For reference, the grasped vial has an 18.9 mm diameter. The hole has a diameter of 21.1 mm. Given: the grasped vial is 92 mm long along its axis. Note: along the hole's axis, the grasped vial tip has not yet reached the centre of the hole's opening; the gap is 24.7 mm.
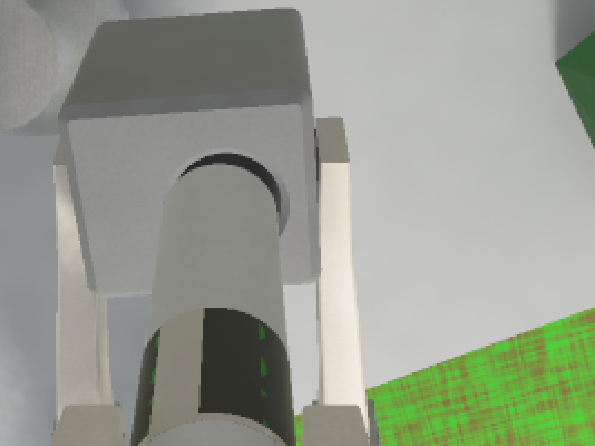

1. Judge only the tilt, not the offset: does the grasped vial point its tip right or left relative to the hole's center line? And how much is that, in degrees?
Left, 1°

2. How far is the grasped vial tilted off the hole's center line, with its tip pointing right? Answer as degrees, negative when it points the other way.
-1

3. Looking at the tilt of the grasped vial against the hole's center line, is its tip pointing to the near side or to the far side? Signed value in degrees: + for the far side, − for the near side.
1

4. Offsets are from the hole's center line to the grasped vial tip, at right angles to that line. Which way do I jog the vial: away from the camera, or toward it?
away

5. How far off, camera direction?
10.9 mm too close to the camera.
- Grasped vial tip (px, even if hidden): [219, 214]
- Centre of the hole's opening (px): [226, 207]
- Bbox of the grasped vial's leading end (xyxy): [168, 167, 271, 259]
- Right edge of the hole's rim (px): [281, 210]
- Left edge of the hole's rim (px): [171, 203]
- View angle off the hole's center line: 26°
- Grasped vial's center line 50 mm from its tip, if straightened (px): [207, 396]
